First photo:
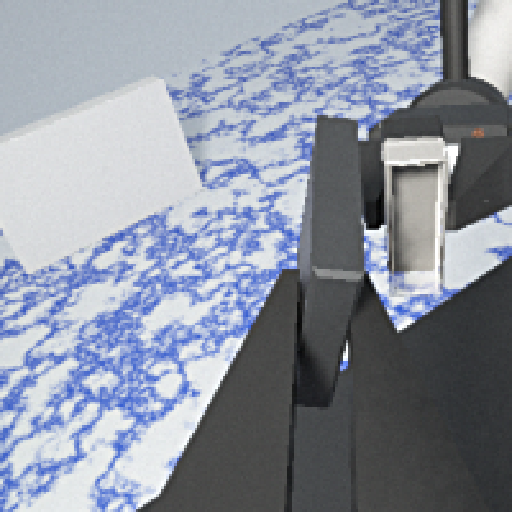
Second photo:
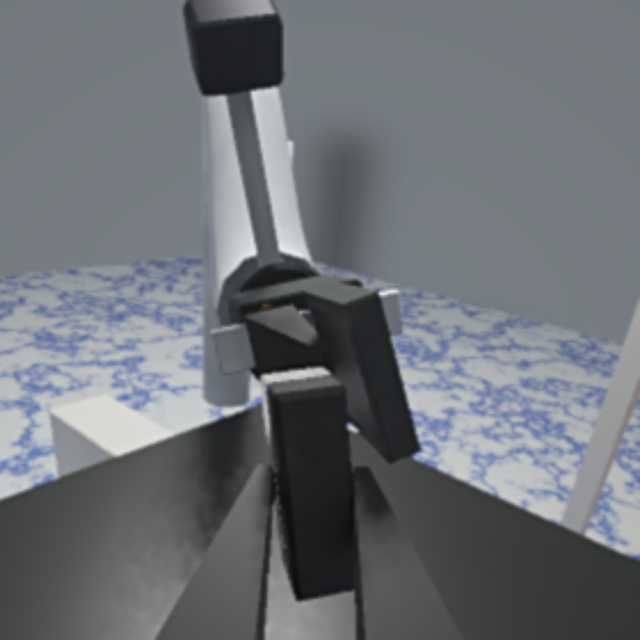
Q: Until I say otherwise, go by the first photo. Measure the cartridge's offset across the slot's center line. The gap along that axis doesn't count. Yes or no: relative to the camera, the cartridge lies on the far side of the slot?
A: No
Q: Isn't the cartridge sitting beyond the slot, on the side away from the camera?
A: No
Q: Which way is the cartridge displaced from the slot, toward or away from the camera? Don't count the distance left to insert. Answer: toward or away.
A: toward
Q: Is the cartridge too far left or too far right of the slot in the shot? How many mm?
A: Left, 26.9 mm
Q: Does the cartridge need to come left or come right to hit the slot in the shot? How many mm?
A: Right, 26.9 mm
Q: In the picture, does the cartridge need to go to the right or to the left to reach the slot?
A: It needs to go to the right.
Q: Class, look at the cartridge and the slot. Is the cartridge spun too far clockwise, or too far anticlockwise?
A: clockwise
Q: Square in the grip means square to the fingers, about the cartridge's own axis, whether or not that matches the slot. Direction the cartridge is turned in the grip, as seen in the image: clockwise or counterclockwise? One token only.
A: clockwise
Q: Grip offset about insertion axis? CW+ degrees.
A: +7°
